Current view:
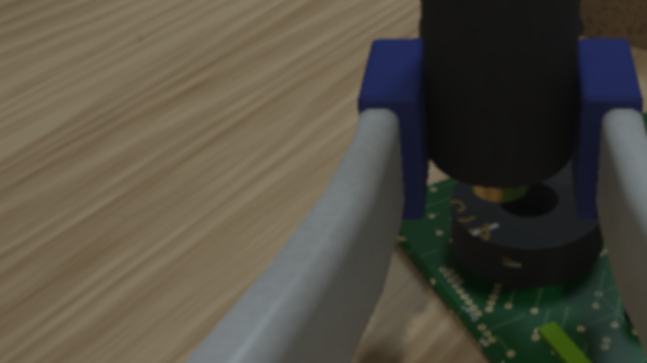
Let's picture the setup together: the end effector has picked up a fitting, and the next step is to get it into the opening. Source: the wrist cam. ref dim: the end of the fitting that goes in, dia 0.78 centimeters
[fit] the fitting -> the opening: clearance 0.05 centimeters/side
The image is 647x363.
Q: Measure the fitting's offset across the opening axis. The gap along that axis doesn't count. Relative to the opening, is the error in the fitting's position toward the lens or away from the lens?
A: Toward the lens
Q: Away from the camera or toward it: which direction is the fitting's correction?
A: Away from the camera.
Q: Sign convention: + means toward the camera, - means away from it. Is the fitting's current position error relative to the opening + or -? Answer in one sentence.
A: The error is +.
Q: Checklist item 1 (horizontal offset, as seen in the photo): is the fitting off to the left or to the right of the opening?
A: Left
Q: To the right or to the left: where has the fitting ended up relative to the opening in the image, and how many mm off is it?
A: To the left, 4 mm
